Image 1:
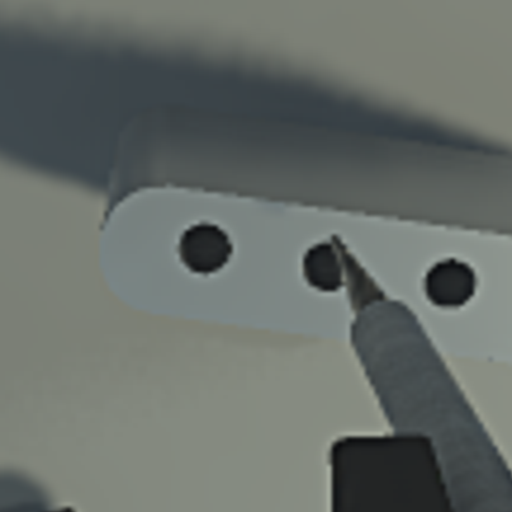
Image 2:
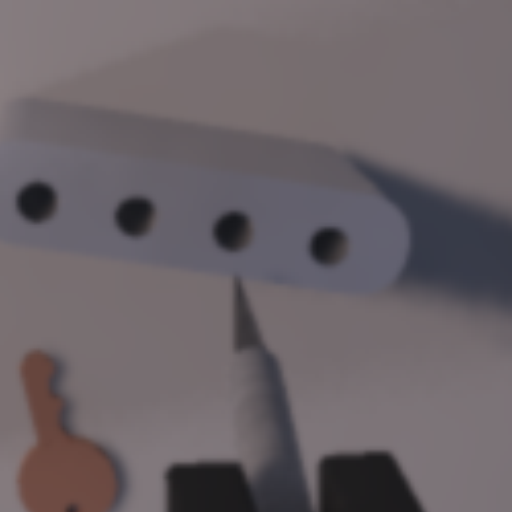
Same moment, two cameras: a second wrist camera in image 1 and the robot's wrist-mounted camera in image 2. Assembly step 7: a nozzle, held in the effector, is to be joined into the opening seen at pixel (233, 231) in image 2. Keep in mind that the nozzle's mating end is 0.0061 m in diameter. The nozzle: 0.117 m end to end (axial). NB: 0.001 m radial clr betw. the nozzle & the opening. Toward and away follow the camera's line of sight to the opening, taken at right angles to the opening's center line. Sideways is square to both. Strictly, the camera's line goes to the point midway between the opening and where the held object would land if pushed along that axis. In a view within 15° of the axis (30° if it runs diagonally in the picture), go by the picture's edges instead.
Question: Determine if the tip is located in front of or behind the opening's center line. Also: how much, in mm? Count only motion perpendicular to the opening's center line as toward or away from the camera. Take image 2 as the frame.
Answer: behind, 6.3 mm
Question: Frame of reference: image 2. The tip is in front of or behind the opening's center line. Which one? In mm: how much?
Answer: behind, 6.3 mm
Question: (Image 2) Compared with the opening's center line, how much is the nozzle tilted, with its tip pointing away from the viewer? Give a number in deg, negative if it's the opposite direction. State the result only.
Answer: -1
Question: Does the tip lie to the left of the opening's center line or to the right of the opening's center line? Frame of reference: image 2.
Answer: left
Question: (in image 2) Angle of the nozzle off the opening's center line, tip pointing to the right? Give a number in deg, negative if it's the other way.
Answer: 4
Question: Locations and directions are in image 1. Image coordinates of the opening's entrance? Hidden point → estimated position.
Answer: (328, 266)
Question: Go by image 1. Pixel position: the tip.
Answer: (334, 238)
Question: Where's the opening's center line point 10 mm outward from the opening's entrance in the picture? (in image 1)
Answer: (333, 286)
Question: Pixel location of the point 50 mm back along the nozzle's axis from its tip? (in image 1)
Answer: (387, 337)
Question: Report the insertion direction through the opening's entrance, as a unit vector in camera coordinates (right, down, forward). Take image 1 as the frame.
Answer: [-0.05, -0.31, 0.95]
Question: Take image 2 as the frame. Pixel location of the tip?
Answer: (236, 277)
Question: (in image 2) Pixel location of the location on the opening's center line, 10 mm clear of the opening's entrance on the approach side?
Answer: (240, 244)
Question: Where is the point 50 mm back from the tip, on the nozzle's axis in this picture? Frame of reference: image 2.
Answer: (255, 377)
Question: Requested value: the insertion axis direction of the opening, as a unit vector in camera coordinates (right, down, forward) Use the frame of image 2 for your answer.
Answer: [-0.05, -0.31, 0.95]
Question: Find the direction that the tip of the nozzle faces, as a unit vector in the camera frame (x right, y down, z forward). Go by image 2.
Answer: [0.01, -0.36, 0.93]
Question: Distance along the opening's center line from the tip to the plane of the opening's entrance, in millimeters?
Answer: 8.1 mm
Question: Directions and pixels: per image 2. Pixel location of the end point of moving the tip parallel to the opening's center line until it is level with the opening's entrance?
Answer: (231, 266)
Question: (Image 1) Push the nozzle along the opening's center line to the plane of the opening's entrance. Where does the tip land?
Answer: (330, 222)
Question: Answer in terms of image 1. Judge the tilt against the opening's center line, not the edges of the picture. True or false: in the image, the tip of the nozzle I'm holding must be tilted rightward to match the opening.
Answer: True
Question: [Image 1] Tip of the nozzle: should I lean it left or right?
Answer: Right.
